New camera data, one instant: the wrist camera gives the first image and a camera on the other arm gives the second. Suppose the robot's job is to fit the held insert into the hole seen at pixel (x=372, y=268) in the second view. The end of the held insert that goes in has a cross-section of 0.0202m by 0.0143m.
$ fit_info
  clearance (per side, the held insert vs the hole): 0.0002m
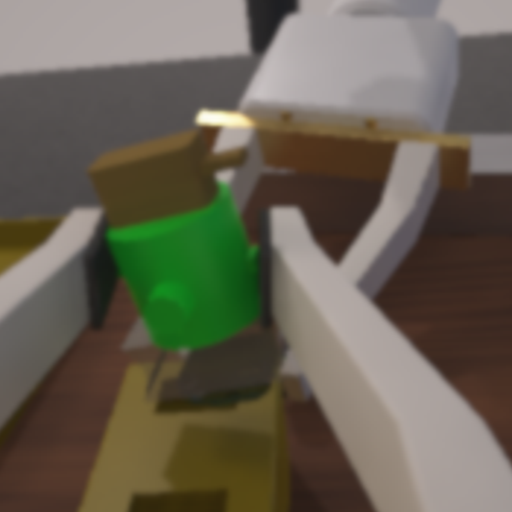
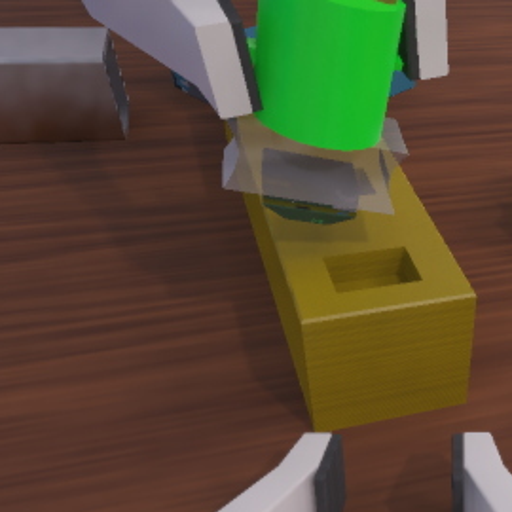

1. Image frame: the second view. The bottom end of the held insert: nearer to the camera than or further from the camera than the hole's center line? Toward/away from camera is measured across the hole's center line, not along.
further
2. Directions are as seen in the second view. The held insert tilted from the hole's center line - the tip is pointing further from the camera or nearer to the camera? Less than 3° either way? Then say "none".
none
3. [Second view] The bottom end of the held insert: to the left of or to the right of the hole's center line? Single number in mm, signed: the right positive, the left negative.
-14.5
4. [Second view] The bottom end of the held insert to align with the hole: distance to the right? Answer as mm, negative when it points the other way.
14.5
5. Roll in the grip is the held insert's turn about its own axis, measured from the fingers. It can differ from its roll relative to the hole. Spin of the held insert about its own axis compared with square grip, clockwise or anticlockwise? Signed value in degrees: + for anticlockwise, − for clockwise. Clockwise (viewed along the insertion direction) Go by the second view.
-11
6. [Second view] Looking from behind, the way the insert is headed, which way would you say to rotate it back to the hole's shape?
Counterclockwise.
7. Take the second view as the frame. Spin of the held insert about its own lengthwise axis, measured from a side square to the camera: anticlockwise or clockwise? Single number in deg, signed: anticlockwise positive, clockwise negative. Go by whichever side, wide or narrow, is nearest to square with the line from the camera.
7
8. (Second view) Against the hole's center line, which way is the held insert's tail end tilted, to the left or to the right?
right
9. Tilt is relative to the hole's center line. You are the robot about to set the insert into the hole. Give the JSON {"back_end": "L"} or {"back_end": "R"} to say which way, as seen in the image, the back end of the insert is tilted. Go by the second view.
{"back_end": "R"}
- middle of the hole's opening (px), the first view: [198, 393]
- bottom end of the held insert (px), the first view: [240, 393]
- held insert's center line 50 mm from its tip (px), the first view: [162, 199]
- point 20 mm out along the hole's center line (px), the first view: [187, 325]
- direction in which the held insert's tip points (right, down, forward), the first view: [0.30, 0.87, 0.38]
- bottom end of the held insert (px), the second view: [305, 214]
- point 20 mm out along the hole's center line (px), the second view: [369, 189]
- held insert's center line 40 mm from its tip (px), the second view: [329, 28]
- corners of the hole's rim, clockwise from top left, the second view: [322, 257], [404, 246], [422, 280], [336, 293]
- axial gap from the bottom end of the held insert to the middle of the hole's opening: 8.6 mm
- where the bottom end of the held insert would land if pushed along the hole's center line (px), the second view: [309, 246]
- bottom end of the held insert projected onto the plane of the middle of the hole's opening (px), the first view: [244, 423]
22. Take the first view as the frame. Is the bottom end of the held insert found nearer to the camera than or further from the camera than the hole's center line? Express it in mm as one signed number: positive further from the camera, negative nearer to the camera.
-14.5
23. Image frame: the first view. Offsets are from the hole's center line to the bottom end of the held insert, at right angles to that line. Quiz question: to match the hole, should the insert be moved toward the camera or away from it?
Away from it
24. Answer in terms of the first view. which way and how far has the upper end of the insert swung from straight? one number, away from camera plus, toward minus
+3°
